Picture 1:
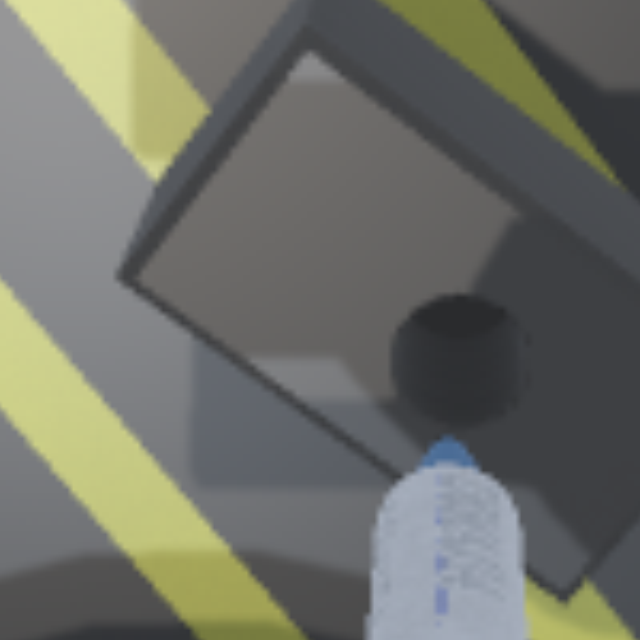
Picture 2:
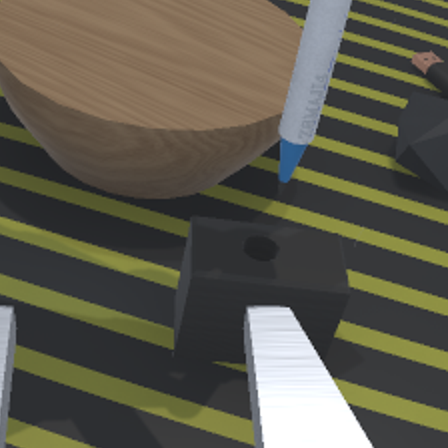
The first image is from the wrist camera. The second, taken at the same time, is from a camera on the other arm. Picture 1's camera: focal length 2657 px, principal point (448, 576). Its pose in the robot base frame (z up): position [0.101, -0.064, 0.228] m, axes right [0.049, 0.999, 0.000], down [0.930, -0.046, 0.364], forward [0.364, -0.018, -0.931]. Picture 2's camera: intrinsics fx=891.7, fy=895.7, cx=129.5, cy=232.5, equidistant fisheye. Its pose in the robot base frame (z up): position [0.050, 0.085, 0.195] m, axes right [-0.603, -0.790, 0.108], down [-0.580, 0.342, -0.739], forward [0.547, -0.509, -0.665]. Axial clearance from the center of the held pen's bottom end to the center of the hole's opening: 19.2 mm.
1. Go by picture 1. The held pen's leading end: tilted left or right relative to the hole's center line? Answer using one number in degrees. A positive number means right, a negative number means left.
0.0

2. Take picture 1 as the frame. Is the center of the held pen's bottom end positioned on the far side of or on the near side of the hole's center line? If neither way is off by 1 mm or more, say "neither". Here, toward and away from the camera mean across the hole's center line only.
neither
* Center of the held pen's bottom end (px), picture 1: (447, 435)
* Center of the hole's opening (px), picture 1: (460, 362)
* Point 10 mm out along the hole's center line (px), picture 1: (461, 402)
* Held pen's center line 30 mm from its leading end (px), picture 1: (447, 596)
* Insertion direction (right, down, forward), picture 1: [0.00, -0.36, 0.93]
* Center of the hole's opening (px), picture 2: (260, 247)
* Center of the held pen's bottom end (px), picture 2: (279, 193)
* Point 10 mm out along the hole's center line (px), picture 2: (268, 220)
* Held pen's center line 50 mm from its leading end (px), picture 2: (324, 25)
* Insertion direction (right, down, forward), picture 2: [-0.11, 0.74, 0.66]
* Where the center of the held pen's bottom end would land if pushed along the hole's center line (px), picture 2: (264, 247)
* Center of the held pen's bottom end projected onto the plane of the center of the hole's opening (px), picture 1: (447, 355)

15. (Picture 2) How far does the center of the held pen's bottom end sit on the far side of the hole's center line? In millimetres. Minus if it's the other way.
0.4
